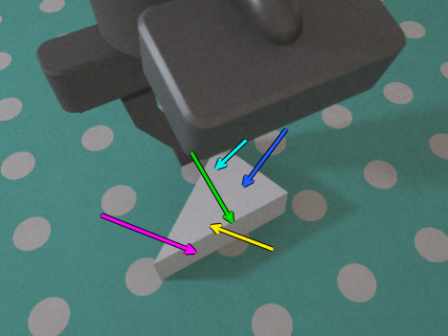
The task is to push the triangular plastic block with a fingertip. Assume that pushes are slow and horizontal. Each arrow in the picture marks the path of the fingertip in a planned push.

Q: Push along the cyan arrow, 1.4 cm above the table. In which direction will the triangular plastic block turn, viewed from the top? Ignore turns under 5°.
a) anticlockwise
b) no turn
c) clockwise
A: a
